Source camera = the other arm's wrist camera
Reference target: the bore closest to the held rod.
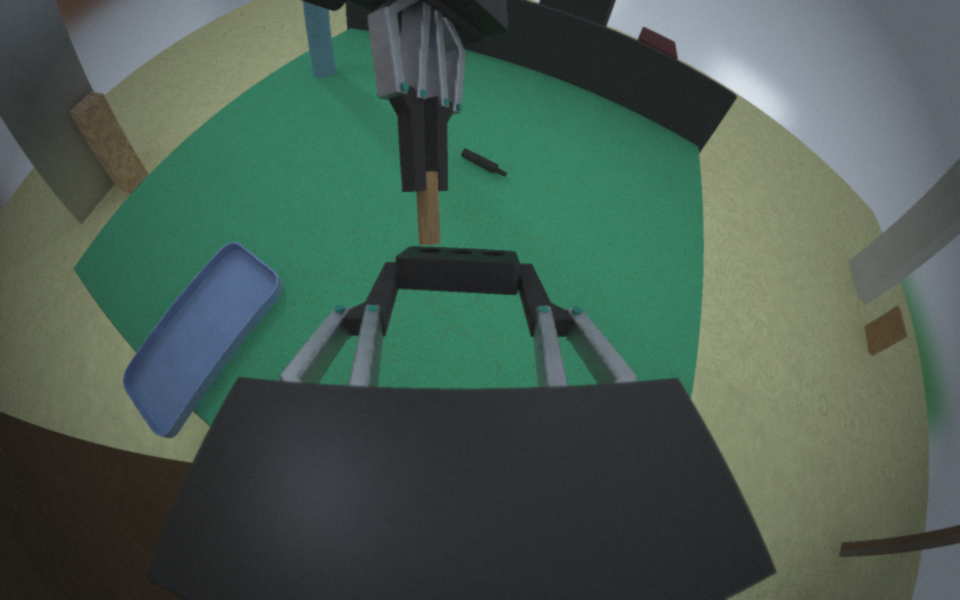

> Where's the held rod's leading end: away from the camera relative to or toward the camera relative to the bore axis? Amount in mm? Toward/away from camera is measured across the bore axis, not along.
Hard to tell from this view: probably between 11 mm toward and 2 mm away. I'd look again from closer, or from another side.
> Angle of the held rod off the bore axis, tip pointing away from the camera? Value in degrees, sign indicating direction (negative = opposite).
-3
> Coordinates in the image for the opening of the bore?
(429, 250)
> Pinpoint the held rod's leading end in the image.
(429, 243)
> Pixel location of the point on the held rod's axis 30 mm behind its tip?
(427, 188)
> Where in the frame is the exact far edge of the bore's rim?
(429, 248)
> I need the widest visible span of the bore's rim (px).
22 px
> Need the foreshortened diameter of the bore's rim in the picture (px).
4 px
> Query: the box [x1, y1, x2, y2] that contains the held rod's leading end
[419, 242, 440, 245]
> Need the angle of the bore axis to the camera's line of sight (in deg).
80 degrees
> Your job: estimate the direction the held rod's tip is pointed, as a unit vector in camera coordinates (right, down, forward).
[0.03, 0.96, 0.27]
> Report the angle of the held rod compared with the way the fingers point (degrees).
0 degrees
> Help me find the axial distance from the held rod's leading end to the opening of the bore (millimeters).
4 mm
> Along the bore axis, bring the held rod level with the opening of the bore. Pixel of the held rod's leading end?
(429, 250)
